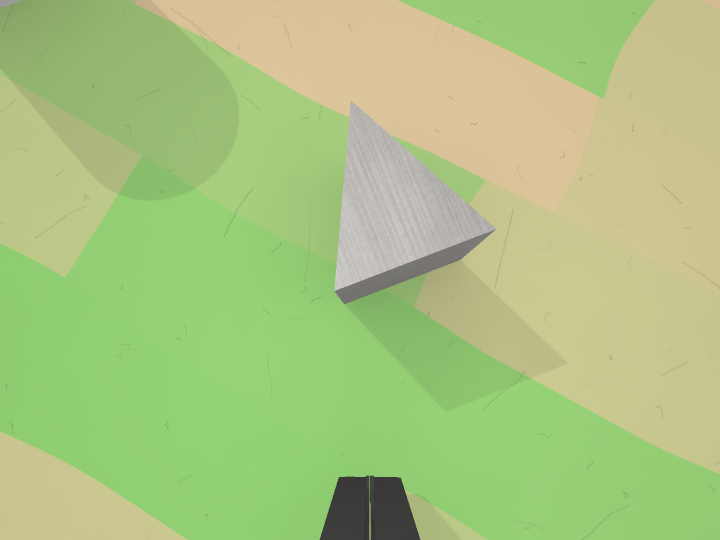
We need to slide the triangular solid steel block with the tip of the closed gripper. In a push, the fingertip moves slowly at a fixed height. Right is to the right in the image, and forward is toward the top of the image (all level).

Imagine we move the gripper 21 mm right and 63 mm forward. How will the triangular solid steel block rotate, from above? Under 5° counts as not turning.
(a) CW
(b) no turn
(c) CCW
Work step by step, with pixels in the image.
The push goes from (369, 483) to (440, 254).
In the image, it goes mostly up.
The center of mass is at (389, 226). Projected to the push's height, it's at (387, 235).
The push's line passes right of the center of mass.
Pushing up, right of the center of mass, turns it counterclockwise.
Answer: c
